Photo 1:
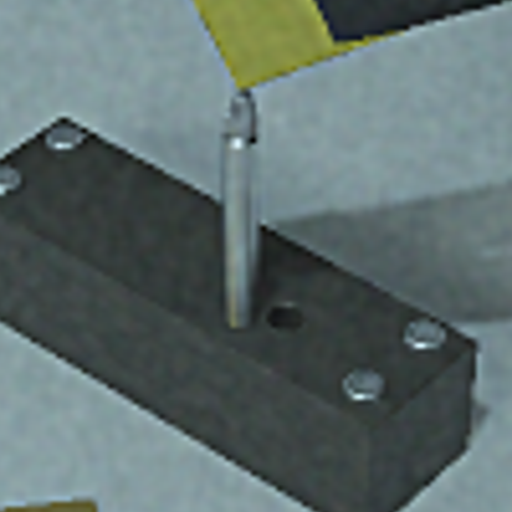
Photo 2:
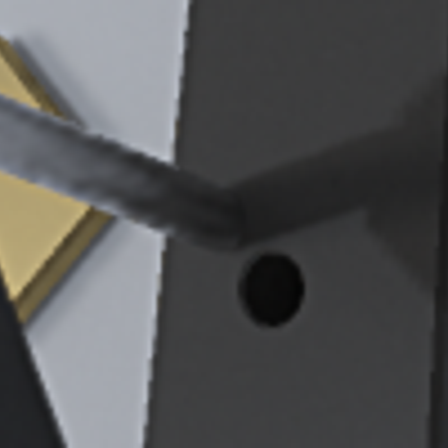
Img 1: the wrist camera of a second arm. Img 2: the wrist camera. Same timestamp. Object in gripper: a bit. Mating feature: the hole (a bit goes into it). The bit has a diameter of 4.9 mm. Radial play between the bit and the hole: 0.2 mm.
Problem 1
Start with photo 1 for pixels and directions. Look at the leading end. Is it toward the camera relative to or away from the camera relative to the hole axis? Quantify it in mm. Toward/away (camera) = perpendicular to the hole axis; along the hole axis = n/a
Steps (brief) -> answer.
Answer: Photo 1: leading end at (240, 319), hole at (286, 316)
Photo 2: leading end at (222, 220), hole at (271, 288)
Let g be the gap along the axis, d the offset away from photo 1's camera, and s the offset to the right in photo 1
s ≈ -6.5 mm
In photo 1 it looks -0.5 mm out along the axis: 0.75 g + 0.67 d + 0.01 s = -0.5
In photo 2 it looks 4.7 mm out along the axis: 0.57 g - 0.51 d - 0.65 s = 4.7
Solving: g = 0.1 mm, d = -0.8 mm
Final answer: Toward, 0.8 mm
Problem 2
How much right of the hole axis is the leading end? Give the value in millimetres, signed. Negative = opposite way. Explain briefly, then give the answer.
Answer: Leading end at (240, 319), hole at (286, 316)
Gap along the axis ≈ 0.2 mm
Pushed straight in, it lands at (240, 319)
Its miss has a component of 46.1 px left
Scale that way ≈ 7.06 px/mm
Offset = 46.1 / 7.06 = 6.5 mm
Final answer: -6.5
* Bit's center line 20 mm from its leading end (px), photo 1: (240, 208)
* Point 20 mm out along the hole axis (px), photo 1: (288, 206)
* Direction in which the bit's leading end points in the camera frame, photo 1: [-0.01, 0.71, 0.71]
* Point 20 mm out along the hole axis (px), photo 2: (109, 227)
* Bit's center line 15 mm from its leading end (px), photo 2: (104, 173)
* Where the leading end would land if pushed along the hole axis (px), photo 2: (223, 221)
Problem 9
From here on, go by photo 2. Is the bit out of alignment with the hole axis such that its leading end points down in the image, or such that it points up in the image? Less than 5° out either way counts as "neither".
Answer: neither
